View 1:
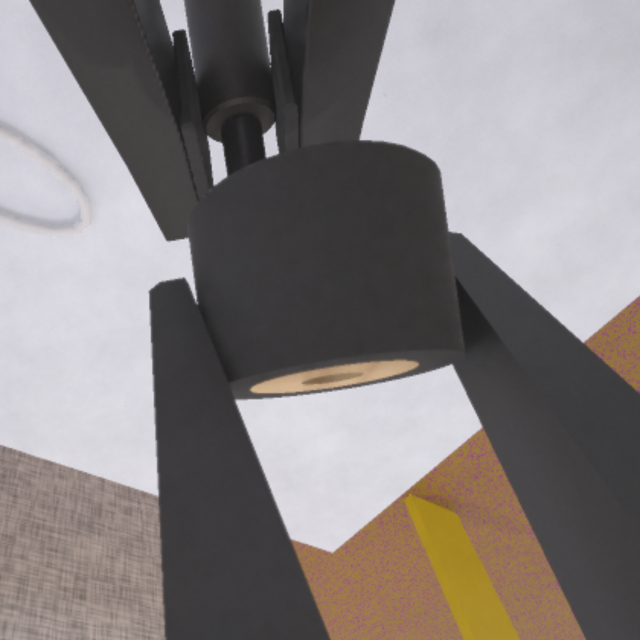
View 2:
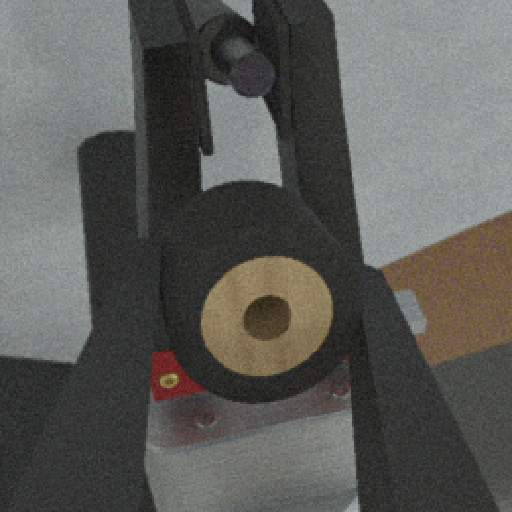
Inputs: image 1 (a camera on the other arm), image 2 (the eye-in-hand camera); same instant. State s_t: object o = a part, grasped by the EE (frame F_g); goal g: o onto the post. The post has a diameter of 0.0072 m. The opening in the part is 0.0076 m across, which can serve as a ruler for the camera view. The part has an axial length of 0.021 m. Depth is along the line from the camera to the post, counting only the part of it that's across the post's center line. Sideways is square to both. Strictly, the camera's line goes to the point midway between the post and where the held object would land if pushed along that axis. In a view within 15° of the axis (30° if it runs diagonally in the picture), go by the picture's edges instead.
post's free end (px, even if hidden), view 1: (262, 273)
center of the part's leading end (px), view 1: (309, 206)
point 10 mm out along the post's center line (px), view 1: (270, 329)
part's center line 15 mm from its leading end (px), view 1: (325, 328)
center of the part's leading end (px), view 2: (241, 262)
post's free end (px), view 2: (253, 77)
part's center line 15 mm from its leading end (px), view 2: (258, 300)
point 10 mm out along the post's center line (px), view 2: (265, 89)
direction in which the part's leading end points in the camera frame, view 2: [-0.18, -0.43, 0.88]
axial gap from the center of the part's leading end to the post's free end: 2.5 mm
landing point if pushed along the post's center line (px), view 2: (238, 256)
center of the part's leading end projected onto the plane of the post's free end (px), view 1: (306, 186)
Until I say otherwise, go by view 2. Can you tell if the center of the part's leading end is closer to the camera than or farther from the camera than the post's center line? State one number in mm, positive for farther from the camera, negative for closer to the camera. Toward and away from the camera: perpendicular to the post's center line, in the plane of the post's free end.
25.8
